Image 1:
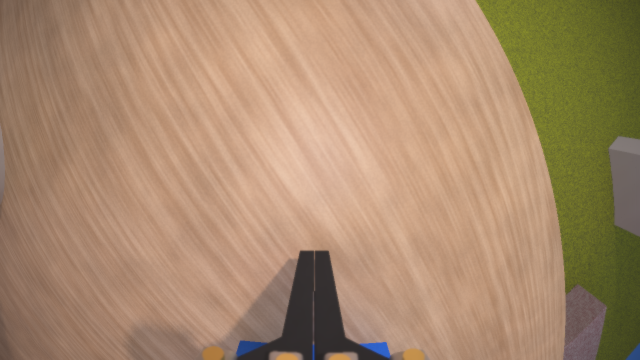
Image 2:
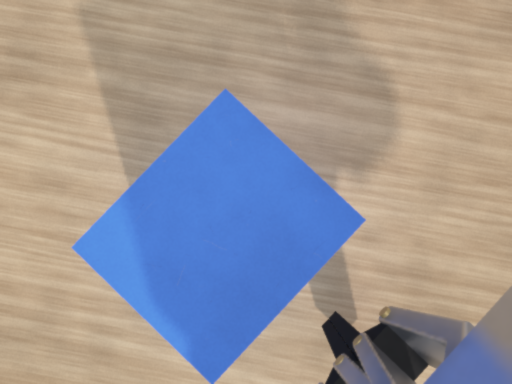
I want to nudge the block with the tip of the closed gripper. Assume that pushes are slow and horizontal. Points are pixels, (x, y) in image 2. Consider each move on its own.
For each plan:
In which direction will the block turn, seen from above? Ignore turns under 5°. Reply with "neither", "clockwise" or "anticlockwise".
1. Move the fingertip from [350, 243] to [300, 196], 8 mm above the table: anticlockwise
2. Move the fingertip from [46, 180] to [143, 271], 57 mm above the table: anticlockwise
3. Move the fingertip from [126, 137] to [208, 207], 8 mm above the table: neither
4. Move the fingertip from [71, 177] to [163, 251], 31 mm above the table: anticlockwise
